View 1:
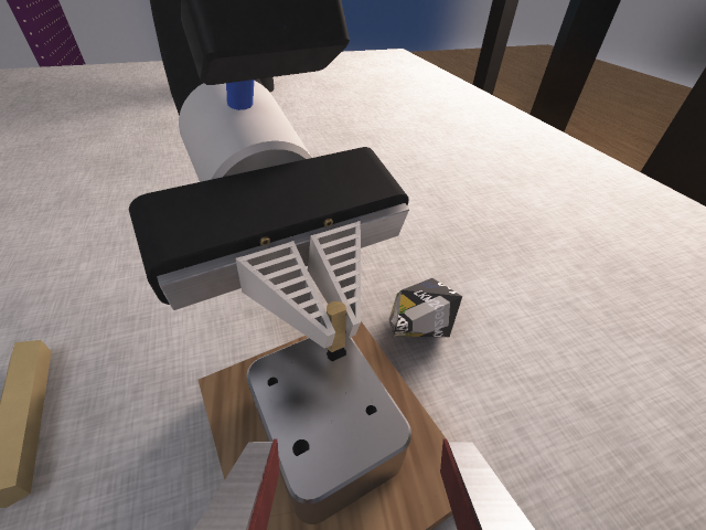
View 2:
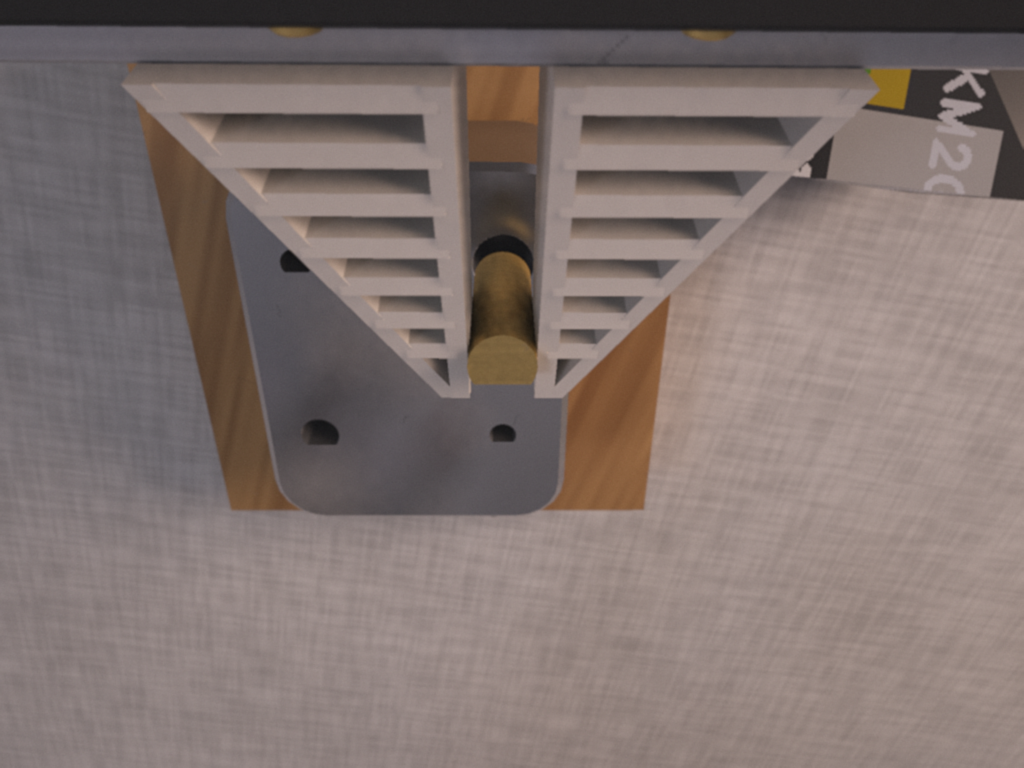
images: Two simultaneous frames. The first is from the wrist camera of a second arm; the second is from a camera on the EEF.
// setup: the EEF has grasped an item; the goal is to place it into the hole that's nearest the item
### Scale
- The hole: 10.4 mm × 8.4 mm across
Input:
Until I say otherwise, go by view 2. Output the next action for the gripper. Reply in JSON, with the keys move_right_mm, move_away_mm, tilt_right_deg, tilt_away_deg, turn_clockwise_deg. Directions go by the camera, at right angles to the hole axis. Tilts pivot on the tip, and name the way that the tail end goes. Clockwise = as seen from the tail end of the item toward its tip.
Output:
{"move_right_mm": 0.1, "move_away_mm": 0.2, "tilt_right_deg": 0, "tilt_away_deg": 0, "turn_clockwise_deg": 0}
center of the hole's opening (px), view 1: x=336, y=353
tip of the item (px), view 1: x=336, y=345
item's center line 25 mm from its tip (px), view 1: x=336, y=313
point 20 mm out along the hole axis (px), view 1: x=336, y=329
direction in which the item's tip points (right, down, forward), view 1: [-0.03, 0.73, 0.68]
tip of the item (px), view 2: x=502, y=278
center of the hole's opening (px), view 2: x=503, y=264
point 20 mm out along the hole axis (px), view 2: x=503, y=316
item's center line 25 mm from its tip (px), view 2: x=502, y=353
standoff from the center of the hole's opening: 6.7 mm
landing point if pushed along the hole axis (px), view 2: x=502, y=263
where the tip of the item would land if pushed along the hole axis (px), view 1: x=336, y=353
